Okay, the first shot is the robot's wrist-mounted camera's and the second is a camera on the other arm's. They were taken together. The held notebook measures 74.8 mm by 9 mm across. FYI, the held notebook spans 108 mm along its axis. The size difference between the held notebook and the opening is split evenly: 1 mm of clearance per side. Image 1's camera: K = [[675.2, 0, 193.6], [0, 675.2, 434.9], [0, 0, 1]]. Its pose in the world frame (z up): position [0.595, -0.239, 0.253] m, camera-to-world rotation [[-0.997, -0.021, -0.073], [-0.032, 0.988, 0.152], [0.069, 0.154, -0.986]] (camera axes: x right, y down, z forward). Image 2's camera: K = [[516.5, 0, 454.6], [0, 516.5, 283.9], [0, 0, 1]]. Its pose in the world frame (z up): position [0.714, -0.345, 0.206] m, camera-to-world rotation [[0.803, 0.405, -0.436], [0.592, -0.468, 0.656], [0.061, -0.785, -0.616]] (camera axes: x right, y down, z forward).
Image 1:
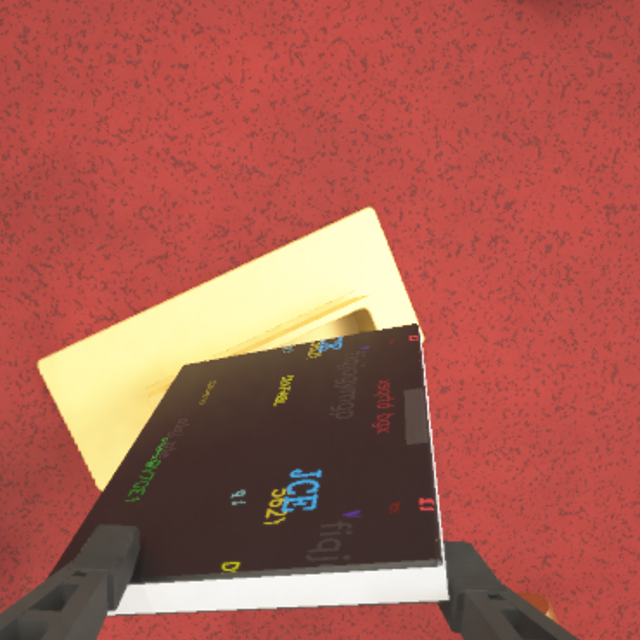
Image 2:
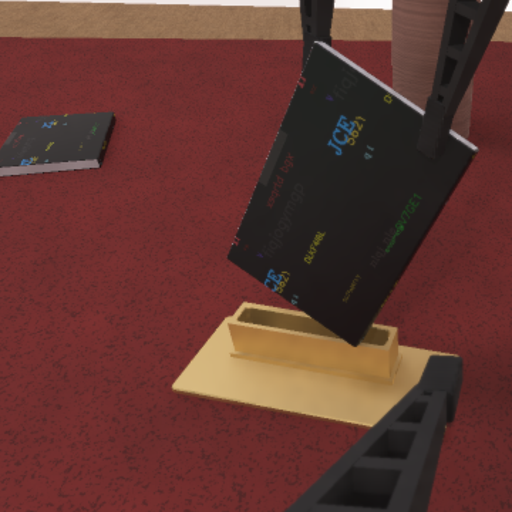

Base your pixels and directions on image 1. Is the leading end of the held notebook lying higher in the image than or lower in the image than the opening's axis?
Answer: Higher
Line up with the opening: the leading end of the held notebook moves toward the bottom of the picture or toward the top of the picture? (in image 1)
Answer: Down
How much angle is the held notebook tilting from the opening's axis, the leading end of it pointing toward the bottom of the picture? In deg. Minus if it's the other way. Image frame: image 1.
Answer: -21
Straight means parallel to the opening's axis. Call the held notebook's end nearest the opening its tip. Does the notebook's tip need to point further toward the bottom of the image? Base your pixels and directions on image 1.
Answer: Yes
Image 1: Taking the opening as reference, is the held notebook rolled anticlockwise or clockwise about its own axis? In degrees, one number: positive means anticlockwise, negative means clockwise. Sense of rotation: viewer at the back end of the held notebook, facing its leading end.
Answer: -10
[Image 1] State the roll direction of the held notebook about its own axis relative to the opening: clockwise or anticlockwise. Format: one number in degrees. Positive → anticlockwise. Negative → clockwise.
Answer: -10
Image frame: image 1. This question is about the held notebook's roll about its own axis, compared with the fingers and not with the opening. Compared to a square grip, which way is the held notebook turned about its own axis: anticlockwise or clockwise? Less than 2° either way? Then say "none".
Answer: Anticlockwise
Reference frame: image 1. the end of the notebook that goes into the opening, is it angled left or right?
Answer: right
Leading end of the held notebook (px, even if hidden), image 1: (295, 357)
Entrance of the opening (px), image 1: (270, 368)
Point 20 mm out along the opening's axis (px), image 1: (281, 372)
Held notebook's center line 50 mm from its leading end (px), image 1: (272, 435)
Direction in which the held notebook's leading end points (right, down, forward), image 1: [0.24, -0.49, 0.84]
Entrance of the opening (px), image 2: (313, 325)
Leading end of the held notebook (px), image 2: (295, 300)
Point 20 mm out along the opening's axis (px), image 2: (308, 294)
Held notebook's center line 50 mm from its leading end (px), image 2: (337, 216)
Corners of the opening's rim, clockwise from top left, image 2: (246, 306), (390, 330), (384, 345), (235, 320)
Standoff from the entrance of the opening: 17 mm
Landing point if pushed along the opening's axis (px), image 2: (299, 325)
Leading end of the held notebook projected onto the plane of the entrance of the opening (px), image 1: (285, 355)
